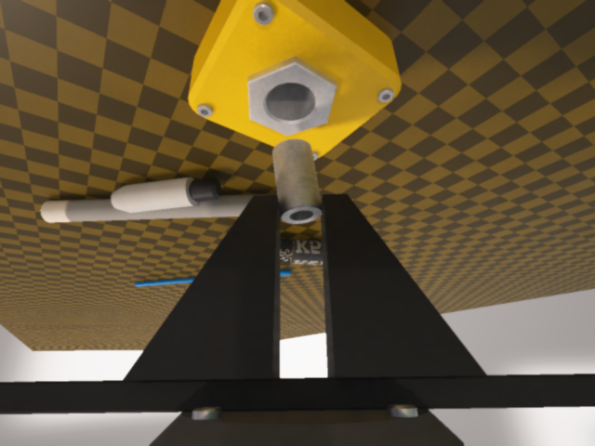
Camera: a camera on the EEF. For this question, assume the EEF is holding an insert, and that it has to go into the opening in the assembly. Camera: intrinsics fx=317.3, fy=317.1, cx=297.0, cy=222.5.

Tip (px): [292, 151]
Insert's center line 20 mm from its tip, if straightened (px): [293, 208]
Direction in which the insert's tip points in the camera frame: [-0.13, -0.92, 0.38]
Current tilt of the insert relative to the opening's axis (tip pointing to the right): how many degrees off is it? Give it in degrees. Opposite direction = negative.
-6
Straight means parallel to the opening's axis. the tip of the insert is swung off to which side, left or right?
left
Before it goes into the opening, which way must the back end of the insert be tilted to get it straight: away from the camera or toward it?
The back end must be tilted 2° toward the camera.
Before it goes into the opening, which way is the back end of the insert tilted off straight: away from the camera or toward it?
The back end is tilted 2° away from the camera.
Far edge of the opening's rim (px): [291, 122]
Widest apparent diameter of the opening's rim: 50 px
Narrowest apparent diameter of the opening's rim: 38 px
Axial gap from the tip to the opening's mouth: 8.8 mm
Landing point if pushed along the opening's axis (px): [291, 129]
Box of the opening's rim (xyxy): [265, 84, 315, 122]
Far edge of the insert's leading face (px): [292, 162]
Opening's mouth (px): [290, 104]
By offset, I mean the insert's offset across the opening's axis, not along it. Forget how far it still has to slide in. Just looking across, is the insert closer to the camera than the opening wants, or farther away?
farther away
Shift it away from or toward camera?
Toward
